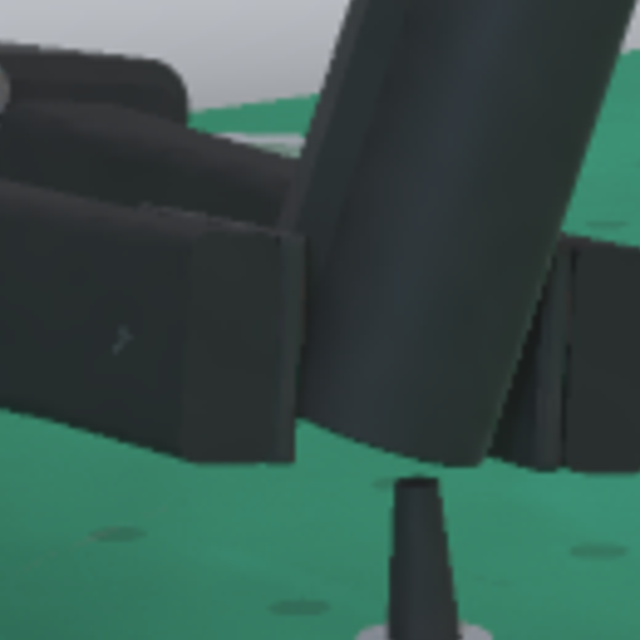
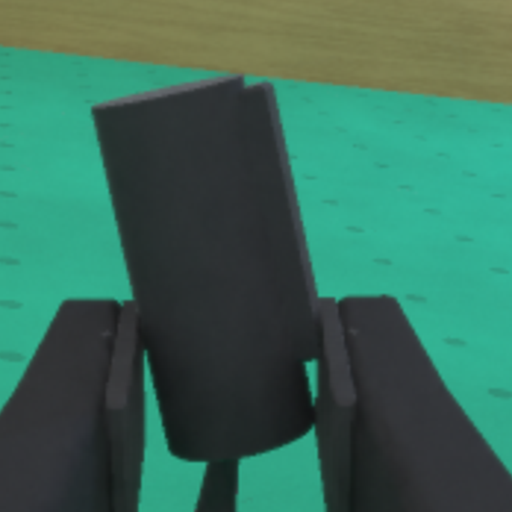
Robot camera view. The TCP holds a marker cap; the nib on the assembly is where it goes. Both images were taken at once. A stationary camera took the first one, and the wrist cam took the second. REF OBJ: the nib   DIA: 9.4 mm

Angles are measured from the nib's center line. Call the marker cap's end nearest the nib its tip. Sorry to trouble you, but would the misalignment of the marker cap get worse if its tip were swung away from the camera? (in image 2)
No
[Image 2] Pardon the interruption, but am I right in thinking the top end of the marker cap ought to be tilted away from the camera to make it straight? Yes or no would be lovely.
No
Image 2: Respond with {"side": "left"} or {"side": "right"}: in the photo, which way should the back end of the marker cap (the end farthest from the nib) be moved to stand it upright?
{"side": "right"}
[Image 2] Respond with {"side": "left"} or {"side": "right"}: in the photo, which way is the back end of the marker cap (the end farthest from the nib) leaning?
{"side": "left"}
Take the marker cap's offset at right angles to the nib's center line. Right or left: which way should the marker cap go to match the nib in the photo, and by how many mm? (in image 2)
Left, 1.5 mm
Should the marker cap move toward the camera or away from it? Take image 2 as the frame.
away
